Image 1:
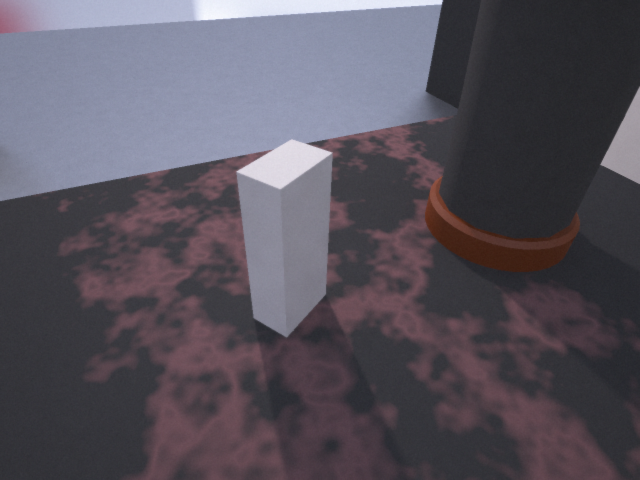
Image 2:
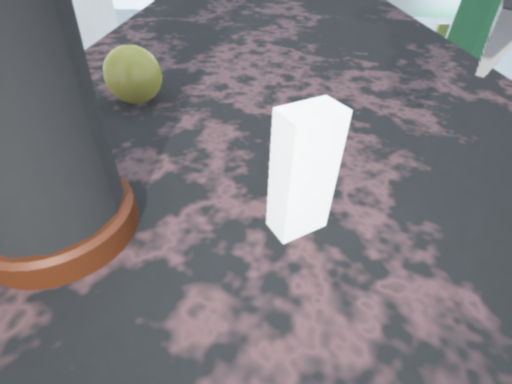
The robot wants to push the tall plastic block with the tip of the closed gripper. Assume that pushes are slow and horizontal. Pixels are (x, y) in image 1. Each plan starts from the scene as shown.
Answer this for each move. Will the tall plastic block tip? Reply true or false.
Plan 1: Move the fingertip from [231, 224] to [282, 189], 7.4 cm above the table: true
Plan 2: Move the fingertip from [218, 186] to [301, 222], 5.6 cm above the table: true
